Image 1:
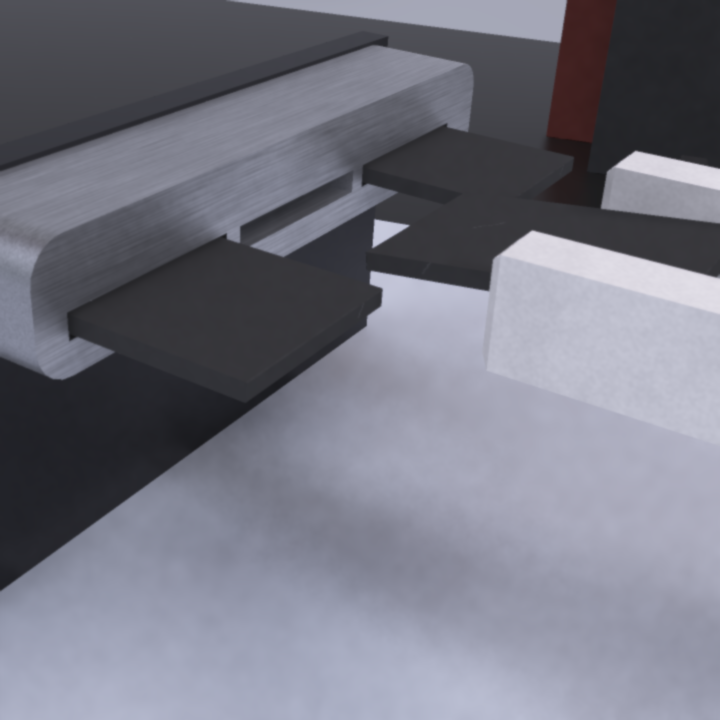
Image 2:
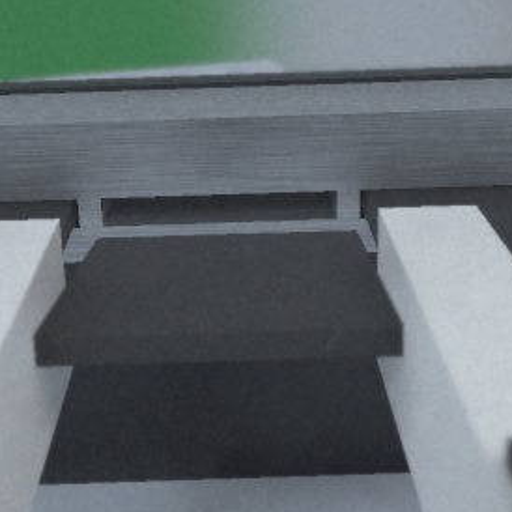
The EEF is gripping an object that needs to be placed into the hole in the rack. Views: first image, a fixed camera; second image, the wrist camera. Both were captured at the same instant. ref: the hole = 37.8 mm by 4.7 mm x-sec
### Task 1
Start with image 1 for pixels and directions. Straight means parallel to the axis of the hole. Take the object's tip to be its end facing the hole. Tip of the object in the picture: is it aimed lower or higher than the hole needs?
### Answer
lower
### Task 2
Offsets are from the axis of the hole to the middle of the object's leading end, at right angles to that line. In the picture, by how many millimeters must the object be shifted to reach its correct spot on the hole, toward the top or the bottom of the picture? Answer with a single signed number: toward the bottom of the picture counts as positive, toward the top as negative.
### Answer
+2 mm
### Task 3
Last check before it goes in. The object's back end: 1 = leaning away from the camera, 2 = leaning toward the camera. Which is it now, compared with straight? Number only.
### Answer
2
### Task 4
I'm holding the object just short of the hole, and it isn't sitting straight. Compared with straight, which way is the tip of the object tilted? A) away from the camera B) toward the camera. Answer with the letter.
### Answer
A
